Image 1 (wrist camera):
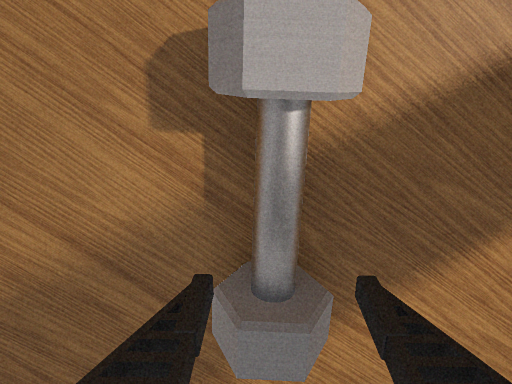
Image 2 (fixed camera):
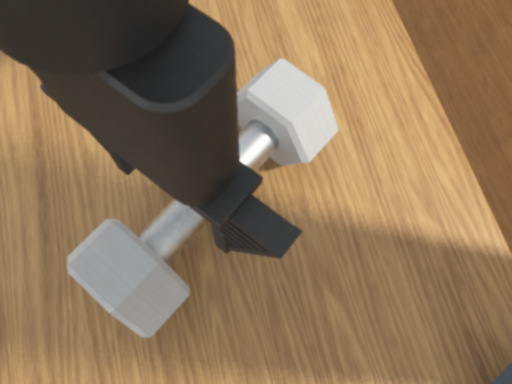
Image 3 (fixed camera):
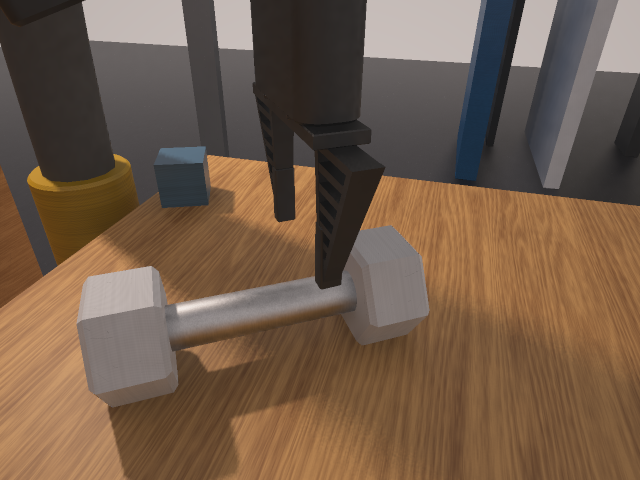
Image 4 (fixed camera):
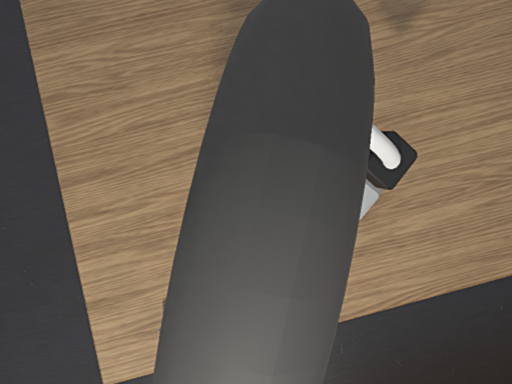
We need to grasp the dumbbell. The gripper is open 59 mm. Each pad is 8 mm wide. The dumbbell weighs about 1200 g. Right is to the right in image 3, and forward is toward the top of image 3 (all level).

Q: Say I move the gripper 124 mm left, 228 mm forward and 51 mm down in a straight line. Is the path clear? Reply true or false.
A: false
